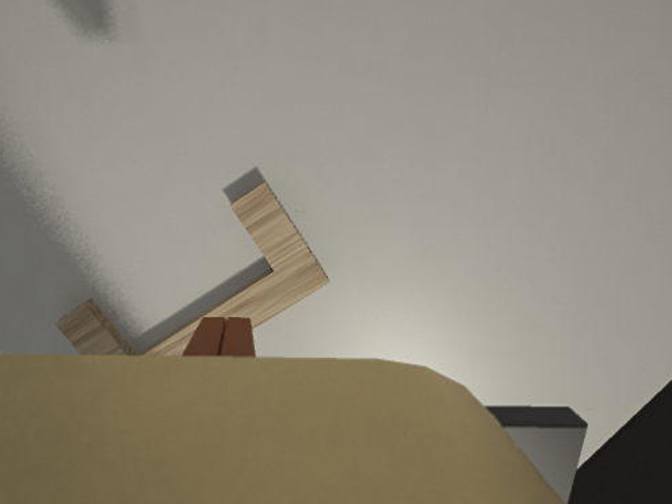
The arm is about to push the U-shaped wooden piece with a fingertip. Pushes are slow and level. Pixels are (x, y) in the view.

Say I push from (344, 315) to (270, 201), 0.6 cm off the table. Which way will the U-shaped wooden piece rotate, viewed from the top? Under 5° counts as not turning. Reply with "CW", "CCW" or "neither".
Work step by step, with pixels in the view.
In the view, it goes mostly up.
The center of mass is at (200, 312).
The push's line passes right of the center of mass.
Pushing up, right of the center of mass, turns it counterclockwise.
Answer: CCW
